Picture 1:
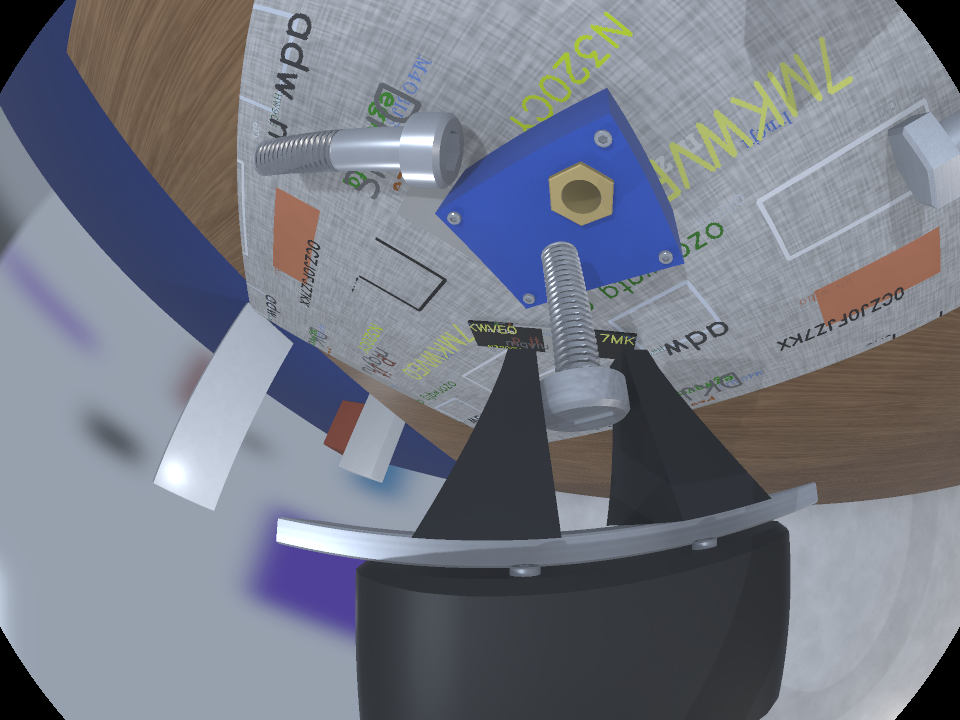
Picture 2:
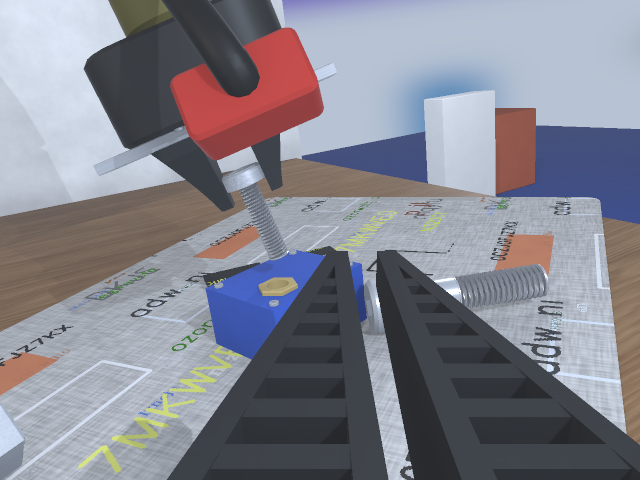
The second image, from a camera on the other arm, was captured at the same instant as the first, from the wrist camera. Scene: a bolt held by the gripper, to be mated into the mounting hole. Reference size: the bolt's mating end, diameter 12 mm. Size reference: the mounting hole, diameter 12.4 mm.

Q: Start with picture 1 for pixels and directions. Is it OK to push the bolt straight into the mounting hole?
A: No. Swing the bolt's back end 16 degrees left and 4 degrees towards the camera, pivoting on its tip. Move the bolt 4 mm right and 16 mm towards the camera. Then slide it straight in.
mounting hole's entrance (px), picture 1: (581, 197)
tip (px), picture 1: (559, 254)
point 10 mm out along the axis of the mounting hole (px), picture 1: (579, 214)
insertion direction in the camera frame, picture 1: [0.28, -0.83, 0.49]
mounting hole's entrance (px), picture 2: (277, 284)
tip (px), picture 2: (279, 255)
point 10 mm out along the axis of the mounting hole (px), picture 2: (275, 267)
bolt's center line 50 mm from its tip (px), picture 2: (242, 175)
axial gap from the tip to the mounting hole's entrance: 10 mm
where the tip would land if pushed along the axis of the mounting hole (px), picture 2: (282, 272)
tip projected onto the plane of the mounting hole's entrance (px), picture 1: (563, 234)

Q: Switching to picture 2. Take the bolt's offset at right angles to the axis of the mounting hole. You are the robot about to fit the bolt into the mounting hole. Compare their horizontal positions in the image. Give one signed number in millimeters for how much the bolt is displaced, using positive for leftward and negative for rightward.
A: -3 mm

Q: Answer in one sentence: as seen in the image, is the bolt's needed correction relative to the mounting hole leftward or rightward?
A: Its needed correction is leftward.
